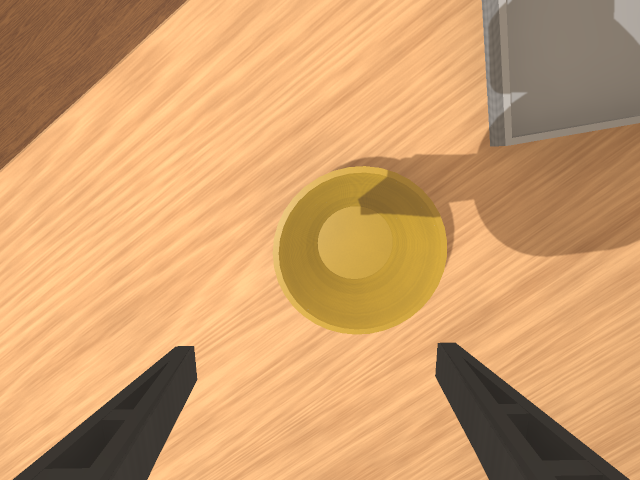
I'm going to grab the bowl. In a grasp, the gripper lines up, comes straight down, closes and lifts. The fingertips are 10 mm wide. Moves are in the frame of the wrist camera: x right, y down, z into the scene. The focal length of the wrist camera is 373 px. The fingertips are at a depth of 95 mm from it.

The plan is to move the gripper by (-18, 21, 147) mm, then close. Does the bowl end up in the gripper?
No.

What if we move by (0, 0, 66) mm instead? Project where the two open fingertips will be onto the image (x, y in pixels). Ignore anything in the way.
(247, 312) and (388, 310)

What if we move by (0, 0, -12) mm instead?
(178, 380) and (452, 376)

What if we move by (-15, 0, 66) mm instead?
(211, 312) and (353, 310)
